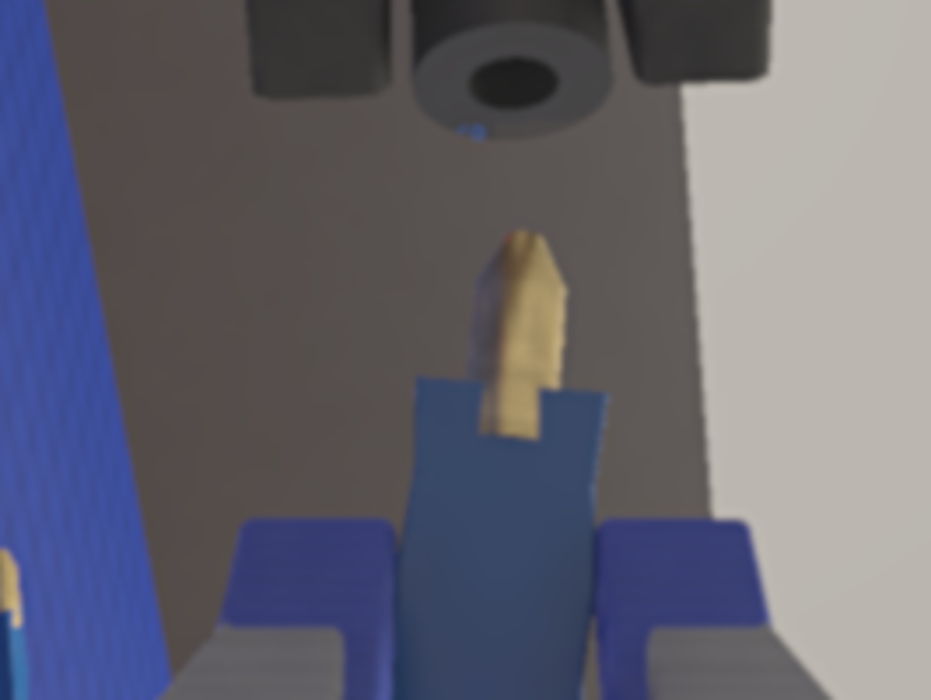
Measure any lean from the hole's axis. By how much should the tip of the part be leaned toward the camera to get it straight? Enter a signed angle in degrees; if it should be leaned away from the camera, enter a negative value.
-10.3°
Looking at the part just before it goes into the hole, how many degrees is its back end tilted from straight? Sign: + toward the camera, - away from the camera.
-10.3°
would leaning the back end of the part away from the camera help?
no
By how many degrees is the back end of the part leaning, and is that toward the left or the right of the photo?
8.1°, toward the left.
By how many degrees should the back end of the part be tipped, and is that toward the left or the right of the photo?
8.1°, toward the right.
